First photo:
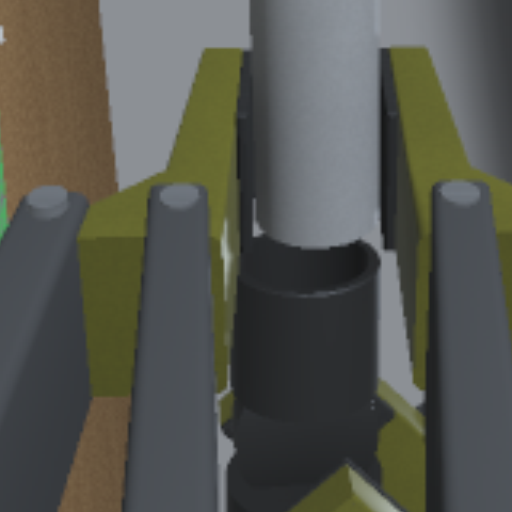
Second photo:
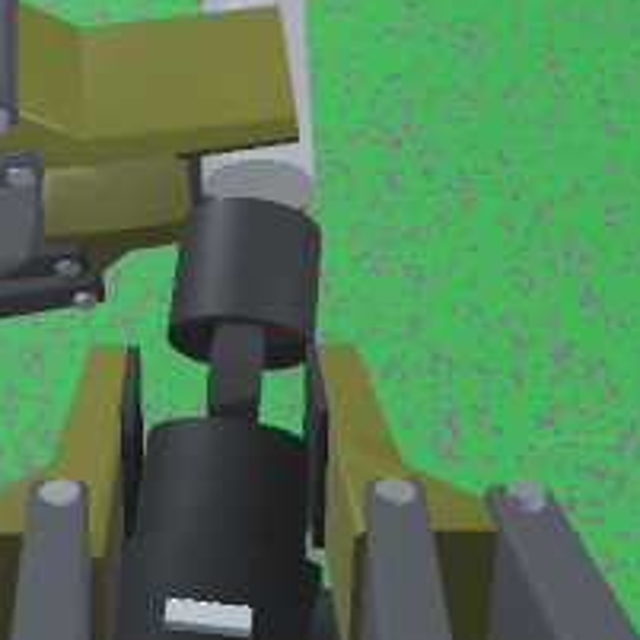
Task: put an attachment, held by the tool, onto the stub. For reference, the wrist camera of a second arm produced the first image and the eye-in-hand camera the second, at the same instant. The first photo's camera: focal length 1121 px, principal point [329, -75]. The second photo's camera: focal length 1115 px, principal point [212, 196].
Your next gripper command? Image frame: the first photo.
Swing the attachment's back end 7° away from the camera, pivoting on its leading end. Move the attachment 2.0 mm right and 1.5 mm away from the camera. Then push it straight on.
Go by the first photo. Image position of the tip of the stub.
[317, 214]
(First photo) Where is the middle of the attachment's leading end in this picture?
[305, 258]
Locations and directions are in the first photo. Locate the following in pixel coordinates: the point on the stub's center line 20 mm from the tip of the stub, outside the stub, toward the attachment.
[318, 327]
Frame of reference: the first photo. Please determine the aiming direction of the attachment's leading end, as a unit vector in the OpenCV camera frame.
[0.01, -0.99, -0.15]
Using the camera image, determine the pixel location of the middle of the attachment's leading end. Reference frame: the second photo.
[251, 231]
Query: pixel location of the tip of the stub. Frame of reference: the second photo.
[258, 189]
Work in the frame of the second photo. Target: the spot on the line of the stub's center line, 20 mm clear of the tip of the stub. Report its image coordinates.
[261, 298]
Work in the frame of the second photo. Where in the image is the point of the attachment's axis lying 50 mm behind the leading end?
[219, 539]
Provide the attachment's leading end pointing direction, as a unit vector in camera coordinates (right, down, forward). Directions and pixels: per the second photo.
[0.11, -0.87, 0.48]
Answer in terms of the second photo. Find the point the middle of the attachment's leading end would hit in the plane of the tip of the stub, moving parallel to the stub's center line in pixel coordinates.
[250, 196]
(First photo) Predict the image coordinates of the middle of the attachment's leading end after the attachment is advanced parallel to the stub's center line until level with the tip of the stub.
[304, 219]
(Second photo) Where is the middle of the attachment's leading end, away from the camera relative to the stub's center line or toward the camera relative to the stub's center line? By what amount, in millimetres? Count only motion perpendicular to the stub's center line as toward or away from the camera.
Away, 2.1 mm
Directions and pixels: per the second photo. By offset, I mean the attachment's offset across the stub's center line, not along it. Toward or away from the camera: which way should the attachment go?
Toward the camera
